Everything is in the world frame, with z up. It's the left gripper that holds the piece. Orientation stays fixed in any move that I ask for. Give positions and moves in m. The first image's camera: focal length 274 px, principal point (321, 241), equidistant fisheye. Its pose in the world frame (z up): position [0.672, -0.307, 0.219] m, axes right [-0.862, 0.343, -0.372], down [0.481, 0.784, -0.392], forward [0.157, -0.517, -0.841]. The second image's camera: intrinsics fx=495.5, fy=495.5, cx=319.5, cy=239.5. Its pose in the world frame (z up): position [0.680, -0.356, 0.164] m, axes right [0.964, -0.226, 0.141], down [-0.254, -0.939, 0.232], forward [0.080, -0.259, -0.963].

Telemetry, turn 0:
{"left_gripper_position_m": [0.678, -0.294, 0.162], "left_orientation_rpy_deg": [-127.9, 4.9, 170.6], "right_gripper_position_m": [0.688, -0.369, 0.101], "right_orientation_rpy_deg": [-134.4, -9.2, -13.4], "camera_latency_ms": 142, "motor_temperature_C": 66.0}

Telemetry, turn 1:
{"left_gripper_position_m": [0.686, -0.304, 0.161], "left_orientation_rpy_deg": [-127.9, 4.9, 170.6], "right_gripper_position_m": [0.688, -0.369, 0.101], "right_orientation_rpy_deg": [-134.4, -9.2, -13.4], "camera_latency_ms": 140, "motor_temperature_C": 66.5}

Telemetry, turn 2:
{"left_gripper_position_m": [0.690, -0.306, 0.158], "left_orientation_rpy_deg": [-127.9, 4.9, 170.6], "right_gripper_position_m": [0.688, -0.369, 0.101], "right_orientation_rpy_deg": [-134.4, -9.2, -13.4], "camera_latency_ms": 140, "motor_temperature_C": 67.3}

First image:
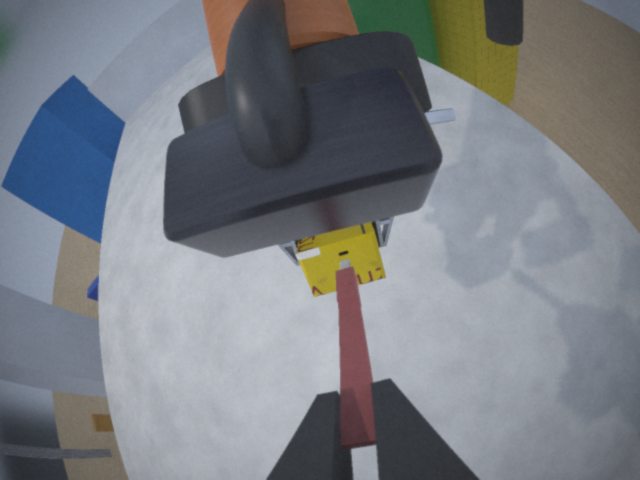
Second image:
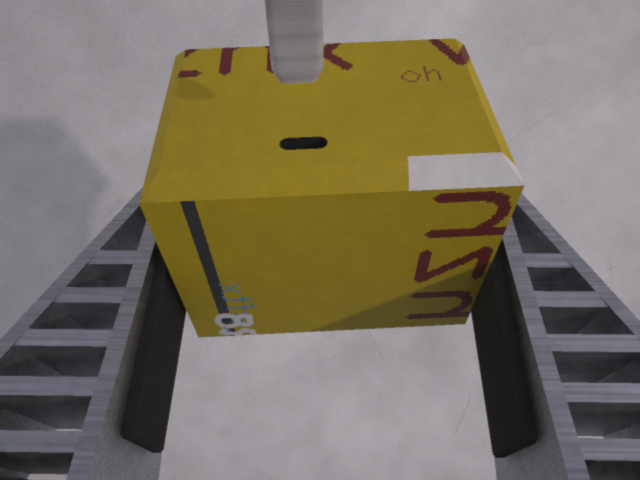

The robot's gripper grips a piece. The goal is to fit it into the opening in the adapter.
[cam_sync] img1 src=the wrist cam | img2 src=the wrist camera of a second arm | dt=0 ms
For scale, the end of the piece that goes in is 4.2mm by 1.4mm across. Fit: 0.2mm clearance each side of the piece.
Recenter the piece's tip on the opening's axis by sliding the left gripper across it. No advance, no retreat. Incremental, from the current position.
[0.000, 0.000, 0.000]
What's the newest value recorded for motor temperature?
67.3 C
